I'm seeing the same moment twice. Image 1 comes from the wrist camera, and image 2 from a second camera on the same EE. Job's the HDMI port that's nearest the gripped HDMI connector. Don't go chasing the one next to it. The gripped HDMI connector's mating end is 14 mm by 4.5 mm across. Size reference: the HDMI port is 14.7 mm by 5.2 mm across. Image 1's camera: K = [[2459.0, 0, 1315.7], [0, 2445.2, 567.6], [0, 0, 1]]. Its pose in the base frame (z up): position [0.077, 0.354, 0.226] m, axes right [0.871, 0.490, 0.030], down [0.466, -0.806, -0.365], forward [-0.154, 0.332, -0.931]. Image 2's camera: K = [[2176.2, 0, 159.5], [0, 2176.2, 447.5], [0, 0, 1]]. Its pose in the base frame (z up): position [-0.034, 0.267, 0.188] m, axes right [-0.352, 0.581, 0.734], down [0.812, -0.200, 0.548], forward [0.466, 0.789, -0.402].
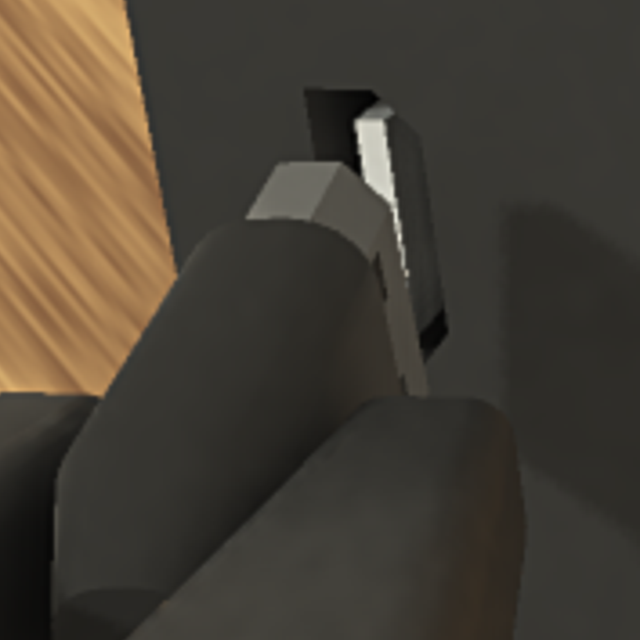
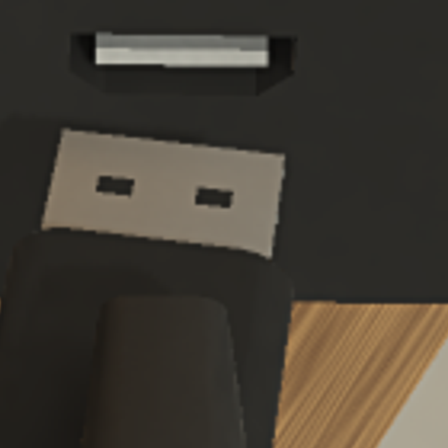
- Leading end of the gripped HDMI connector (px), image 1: [361, 298]
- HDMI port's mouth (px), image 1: [381, 236]
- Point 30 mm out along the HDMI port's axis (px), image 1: [129, 482]
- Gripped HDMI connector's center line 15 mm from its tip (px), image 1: [280, 466]
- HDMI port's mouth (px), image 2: [181, 65]
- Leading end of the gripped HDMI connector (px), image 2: [173, 163]
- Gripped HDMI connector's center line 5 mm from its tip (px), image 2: [162, 223]
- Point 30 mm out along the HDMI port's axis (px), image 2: [184, 428]
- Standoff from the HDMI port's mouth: 7.5 mm
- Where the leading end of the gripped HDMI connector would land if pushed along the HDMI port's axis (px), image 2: [172, 81]
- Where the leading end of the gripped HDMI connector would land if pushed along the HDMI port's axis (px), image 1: [411, 247]
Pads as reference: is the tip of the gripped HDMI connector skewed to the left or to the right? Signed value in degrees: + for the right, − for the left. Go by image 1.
-4
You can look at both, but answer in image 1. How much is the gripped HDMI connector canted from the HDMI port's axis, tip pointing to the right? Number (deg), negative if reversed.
-4
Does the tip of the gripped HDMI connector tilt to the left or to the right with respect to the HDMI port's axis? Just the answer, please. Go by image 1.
Left
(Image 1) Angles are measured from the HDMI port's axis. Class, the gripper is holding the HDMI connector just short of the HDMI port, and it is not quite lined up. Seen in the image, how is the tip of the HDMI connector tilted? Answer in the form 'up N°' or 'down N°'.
up 8°
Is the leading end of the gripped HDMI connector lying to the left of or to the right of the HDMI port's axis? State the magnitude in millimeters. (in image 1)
Right, 1.4 mm
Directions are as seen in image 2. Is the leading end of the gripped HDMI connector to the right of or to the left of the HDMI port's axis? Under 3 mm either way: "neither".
neither
